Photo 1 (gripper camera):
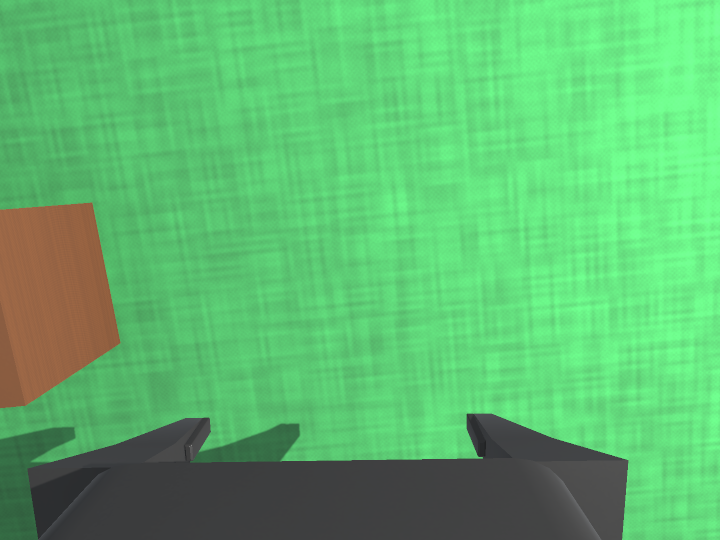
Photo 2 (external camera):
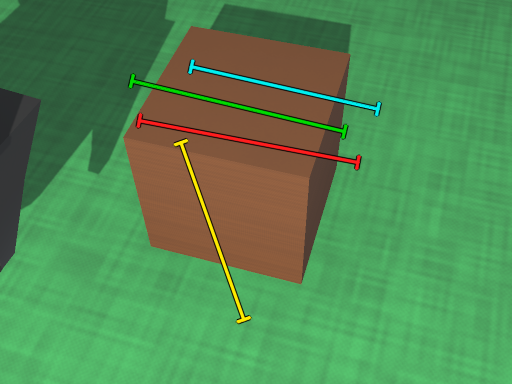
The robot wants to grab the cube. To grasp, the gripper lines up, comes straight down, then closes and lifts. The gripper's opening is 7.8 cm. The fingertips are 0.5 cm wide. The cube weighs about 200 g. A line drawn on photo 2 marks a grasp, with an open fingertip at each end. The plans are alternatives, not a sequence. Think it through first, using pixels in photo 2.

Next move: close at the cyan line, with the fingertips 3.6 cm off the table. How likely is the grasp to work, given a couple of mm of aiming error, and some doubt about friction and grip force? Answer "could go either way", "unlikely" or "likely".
Open fingertips: (191, 66) and (377, 109)
Way in: clear.
The fingers overlap it by 2.4 cm from their tips.
Width at the pads: 5.6 cm
Once gripped, the pads press on it head-on.
Weight: about 200 g
Center of mass: (246, 154), 3.8 cm horizontally from the middle of where it's gripped
The pads can hold that.
Answer: likely

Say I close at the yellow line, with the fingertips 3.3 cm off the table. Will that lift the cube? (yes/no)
Open fingertips: (180, 142) and (243, 319)
Way in: a finger hits the cube at (176, 82).
Answer: no
